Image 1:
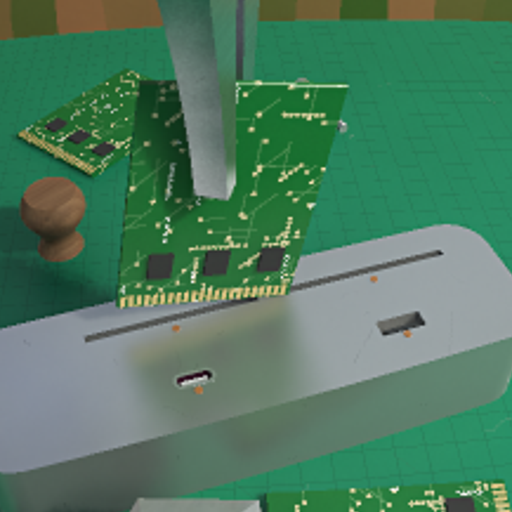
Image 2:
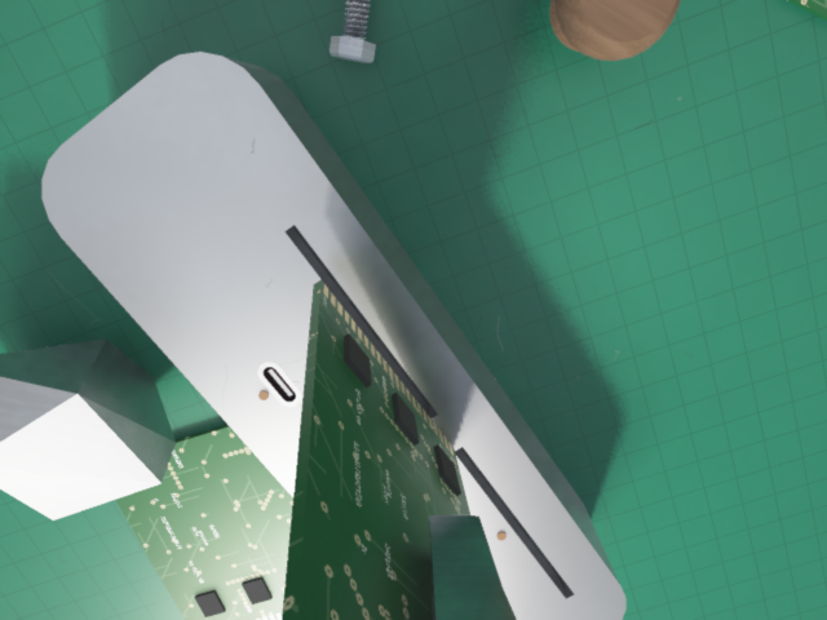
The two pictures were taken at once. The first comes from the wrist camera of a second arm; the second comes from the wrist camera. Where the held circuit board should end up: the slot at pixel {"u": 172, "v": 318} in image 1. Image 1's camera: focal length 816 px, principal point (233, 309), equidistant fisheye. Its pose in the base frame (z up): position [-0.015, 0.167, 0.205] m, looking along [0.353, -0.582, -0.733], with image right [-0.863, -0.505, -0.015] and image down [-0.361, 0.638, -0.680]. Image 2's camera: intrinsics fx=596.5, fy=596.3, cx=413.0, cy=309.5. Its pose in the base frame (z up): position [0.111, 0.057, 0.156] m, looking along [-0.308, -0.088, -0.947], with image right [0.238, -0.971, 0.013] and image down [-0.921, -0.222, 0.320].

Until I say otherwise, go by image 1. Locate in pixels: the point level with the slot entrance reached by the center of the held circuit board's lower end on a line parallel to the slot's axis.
(205, 311)
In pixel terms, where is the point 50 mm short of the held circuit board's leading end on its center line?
(237, 133)
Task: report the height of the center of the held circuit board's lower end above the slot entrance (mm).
4.3 mm
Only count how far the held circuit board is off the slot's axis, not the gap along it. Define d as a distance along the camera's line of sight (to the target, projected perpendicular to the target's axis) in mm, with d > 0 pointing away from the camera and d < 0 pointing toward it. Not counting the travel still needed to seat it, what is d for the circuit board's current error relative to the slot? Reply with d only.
1.5
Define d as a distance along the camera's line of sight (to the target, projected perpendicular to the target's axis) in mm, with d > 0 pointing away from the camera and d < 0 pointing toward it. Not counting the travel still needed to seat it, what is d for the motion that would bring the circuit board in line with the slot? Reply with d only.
-1.5
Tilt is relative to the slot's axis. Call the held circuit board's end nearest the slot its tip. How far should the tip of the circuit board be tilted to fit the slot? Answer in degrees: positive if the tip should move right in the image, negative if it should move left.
+11°
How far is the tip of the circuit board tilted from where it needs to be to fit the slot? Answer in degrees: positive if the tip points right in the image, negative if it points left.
-11°
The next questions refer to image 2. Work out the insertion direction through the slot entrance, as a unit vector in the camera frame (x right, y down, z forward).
[-0.01, -0.32, 0.95]
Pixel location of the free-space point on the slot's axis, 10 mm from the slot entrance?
(361, 348)
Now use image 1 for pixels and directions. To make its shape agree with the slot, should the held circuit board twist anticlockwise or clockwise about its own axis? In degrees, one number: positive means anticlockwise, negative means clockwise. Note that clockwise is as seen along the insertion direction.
2
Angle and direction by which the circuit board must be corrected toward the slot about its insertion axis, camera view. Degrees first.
2° counterclockwise
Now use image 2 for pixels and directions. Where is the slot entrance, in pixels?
(365, 328)
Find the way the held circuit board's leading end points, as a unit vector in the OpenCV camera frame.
[-0.11, -0.46, 0.88]
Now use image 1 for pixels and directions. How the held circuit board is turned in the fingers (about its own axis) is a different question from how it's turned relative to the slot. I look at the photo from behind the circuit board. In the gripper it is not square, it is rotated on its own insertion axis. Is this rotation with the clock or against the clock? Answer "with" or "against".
against
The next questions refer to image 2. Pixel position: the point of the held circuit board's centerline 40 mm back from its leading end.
(413, 549)
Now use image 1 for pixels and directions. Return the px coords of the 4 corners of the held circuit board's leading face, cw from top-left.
(116, 304), (285, 290), (287, 295), (118, 308)
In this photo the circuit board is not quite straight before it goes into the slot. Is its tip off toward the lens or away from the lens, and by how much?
Toward the lens, 2°
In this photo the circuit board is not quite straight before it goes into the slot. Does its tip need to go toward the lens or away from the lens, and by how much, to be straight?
Away from the lens, 2°
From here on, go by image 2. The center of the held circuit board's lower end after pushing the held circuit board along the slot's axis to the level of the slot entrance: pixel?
(390, 363)
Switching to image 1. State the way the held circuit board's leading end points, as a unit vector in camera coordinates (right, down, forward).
[-0.16, 0.70, 0.69]
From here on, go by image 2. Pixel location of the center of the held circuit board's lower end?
(390, 373)
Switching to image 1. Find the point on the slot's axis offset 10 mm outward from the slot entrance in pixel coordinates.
(169, 290)
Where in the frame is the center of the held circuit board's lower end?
(204, 299)
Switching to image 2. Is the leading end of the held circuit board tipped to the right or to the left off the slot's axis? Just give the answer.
Left
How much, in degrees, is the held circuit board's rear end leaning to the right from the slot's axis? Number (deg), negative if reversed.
6
